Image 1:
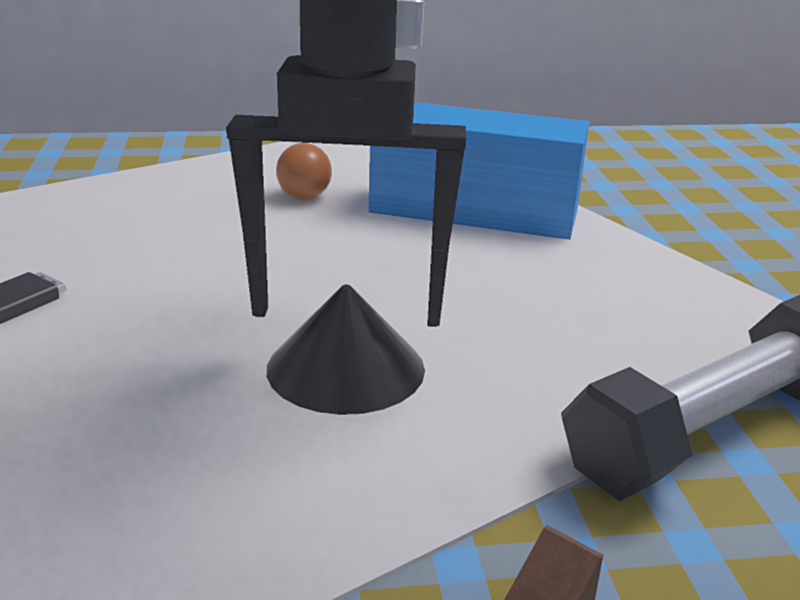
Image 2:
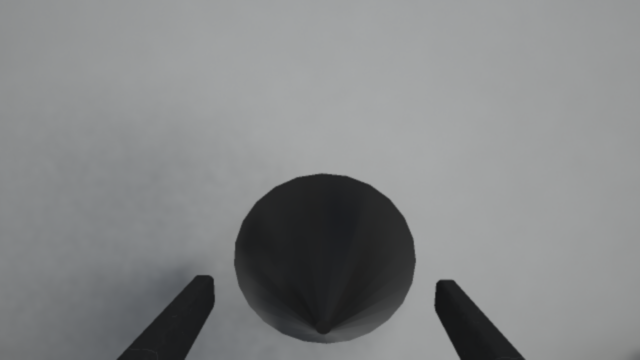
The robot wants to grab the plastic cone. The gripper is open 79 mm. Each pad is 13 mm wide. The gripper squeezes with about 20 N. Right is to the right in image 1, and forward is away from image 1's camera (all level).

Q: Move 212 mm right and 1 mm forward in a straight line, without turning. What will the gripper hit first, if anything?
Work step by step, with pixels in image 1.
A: Path of the gripper's tip: (346, 316) to (774, 328)
Height above the table: 29 mm to 29 mm
After 24 mm, a finger hits the plastic cone at (313, 317).
Answer: The plastic cone
